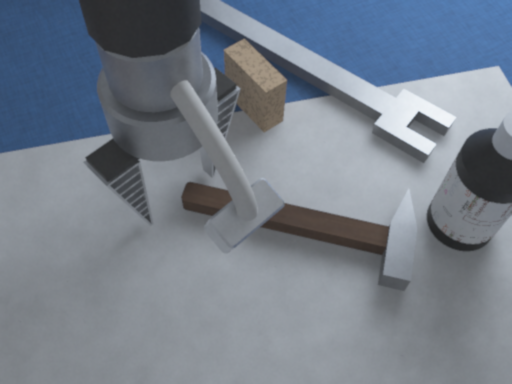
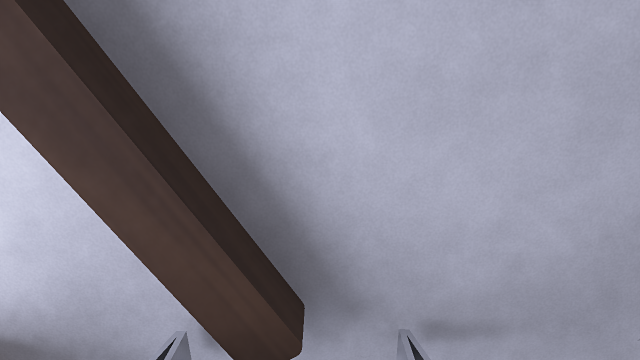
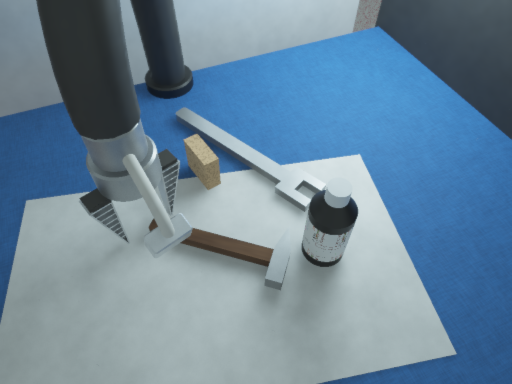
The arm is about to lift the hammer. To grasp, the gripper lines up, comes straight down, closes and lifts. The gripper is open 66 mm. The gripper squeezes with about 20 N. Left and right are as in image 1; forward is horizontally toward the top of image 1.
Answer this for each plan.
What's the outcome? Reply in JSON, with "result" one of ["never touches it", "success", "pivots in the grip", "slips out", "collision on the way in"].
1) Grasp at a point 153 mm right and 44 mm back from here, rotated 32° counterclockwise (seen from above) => {"result": "success"}
